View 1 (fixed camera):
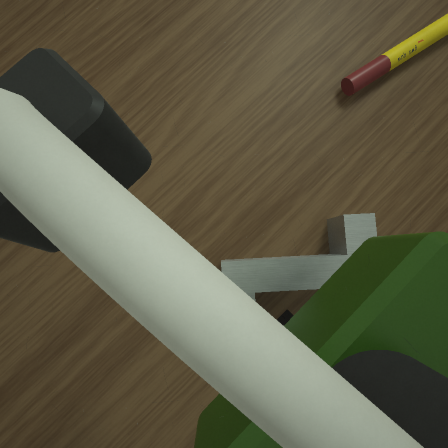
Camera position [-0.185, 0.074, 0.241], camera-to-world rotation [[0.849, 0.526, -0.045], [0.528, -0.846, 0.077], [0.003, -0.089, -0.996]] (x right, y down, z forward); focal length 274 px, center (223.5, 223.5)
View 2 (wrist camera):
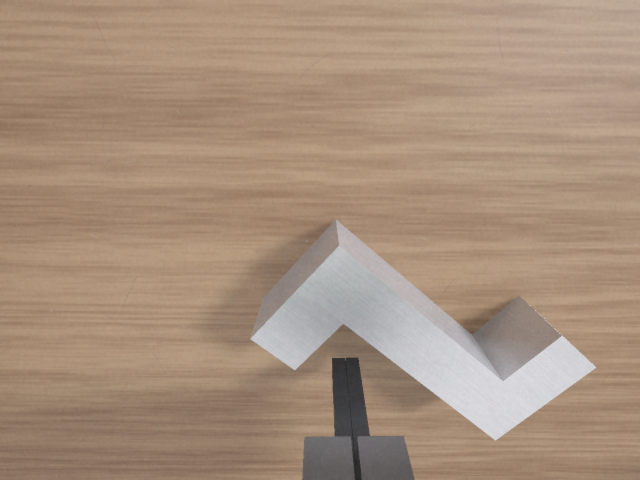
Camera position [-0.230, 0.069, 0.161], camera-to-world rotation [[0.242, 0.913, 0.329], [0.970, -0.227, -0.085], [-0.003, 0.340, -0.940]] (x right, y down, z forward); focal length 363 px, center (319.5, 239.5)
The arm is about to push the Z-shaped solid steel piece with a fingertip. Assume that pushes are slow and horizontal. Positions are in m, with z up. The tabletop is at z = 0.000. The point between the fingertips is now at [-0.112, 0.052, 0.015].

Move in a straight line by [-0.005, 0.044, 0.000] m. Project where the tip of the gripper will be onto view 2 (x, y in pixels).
[432, 339]

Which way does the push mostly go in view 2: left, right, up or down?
right

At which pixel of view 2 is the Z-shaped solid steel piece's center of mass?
[415, 329]

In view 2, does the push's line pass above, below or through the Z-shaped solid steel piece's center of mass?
Below it

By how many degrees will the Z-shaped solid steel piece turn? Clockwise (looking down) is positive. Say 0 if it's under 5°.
-9

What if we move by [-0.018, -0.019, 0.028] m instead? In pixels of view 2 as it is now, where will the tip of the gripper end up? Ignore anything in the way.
[293, 384]

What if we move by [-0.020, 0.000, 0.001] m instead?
[335, 332]

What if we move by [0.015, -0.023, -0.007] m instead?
[307, 387]
